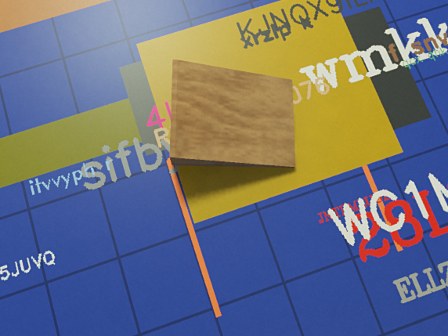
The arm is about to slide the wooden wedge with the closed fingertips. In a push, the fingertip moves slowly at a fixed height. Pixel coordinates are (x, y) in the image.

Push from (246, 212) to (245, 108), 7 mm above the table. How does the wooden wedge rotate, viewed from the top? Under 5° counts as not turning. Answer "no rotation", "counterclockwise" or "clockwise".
counterclockwise
